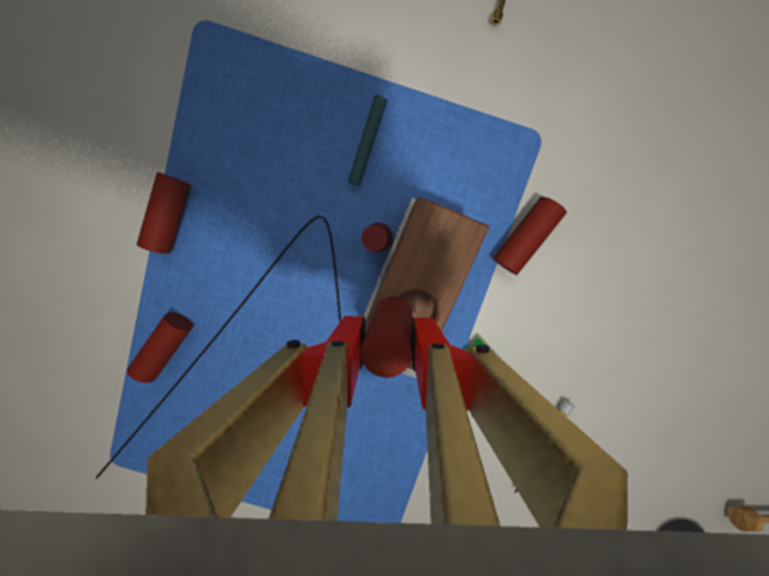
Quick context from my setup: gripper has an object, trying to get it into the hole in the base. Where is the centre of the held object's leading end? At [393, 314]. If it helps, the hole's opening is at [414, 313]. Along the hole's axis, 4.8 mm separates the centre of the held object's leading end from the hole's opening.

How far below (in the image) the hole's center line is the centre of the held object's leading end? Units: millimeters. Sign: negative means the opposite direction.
-0.4

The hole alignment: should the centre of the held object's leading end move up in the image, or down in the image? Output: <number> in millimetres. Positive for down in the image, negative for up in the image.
0.4

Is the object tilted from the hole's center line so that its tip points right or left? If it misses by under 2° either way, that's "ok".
right

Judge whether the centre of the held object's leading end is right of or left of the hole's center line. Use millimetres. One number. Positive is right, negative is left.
-12.6

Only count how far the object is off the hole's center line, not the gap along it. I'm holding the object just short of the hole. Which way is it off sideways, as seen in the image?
Left.

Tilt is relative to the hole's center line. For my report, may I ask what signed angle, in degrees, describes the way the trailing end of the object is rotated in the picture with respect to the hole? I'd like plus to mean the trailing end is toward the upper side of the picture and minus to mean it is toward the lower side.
-4°

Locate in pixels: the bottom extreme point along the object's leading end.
[393, 331]

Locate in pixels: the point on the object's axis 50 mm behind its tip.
[386, 350]

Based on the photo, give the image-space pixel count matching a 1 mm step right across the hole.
1.7

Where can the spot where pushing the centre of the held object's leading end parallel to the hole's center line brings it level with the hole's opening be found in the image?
[393, 312]

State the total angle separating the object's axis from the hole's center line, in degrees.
6°
